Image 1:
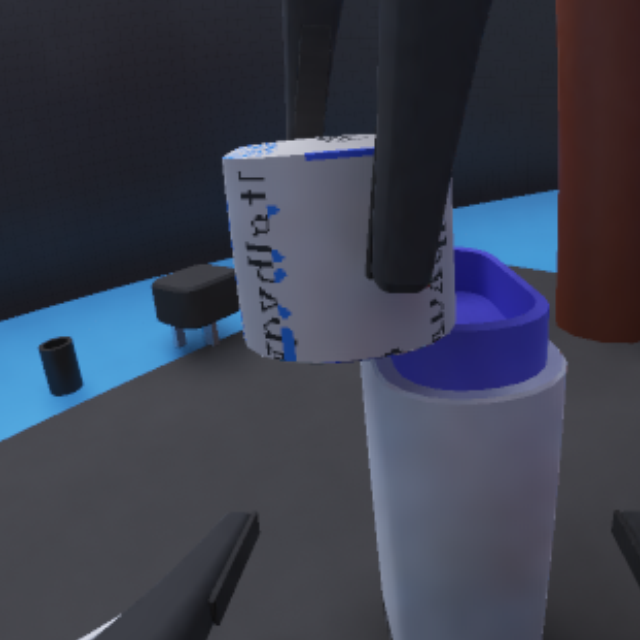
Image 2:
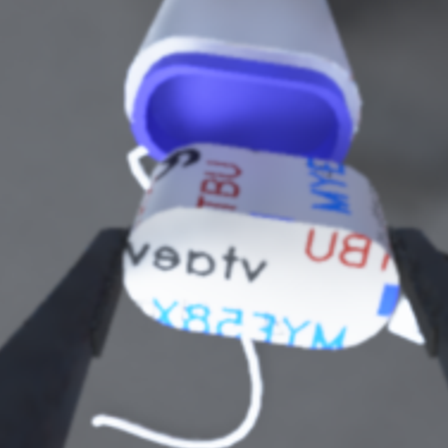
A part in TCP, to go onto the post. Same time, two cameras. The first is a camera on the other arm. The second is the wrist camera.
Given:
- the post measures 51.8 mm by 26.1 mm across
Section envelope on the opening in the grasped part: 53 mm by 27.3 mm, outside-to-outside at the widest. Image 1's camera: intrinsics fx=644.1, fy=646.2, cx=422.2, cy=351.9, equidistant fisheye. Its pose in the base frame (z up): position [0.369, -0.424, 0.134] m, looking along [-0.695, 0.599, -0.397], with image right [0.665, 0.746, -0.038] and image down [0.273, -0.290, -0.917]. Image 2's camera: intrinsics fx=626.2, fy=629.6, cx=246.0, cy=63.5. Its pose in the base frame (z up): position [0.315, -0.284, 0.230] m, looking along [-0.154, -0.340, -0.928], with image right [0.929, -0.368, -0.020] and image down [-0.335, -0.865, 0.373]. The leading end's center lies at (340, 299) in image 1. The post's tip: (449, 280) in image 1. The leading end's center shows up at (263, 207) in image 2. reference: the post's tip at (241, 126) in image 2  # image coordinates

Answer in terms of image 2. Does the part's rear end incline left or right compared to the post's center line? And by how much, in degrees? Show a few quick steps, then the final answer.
Leading end at (263, 207)
20 mm back along its center line: (260, 261)
If it were straight, that would be at (263, 262)
The difference has a component of 3.2 px left
At about 4.64 px/mm, that's 3.2 / 4.64 = 0.7 mm
Its rear end leans asin(0.7 / 20) = 2° that way, so its leading end points right
So: Left, 2°
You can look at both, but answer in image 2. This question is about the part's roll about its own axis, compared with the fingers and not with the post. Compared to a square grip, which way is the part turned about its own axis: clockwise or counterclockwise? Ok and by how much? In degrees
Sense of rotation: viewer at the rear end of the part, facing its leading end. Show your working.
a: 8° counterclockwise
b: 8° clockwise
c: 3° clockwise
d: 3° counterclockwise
Across its leading end, its midline runs from (149, 190) to (377, 224)
Square in the fingers, that would run from (148, 203) to (379, 211)
So it's rolled about 8° clockwise
So: b
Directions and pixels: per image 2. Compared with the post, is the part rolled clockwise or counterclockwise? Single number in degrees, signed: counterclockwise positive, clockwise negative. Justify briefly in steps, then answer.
Across its leading end, its midline runs from (149, 190) to (377, 224)
Matched to the post, that would run from (149, 189) to (377, 225)
So it's rolled about 1° counterclockwise
So: +1
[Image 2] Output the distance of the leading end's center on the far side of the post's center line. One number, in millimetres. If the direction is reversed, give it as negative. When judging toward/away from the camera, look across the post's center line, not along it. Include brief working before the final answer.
Image 2: leading end at (263, 207), post at (241, 126)
Image 1: leading end at (340, 299), post at (449, 280)
Let g be the gap along the axis, d the offset away from image 2's camera, and s the offset to the right in image 2
s ≈ 5.5 mm
In image 2 it looks 19.4 mm out along the axis: 0.46 g + 0.89 d - 0.04 s = 19.4
In image 1 it looks -2.7 mm out along the axis: 0.96 g - 0.11 d - 0.27 s = -2.7
Solving: g = 1.2 mm, d = 21.4 mm
So: +21.4
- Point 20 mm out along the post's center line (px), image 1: (446, 171)
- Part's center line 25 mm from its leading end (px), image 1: (328, 148)
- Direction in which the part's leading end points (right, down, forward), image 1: [0.05, 0.93, 0.37]
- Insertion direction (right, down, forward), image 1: [0.04, 0.92, 0.40]
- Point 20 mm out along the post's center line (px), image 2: (239, 171)
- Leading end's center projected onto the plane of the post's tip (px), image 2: (263, 204)
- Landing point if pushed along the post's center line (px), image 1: (341, 306)
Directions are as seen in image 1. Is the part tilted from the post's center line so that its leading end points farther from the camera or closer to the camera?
Closer
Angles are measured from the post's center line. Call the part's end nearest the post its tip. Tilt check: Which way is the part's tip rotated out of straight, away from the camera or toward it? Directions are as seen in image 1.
The tip is rotated 2° toward the camera.
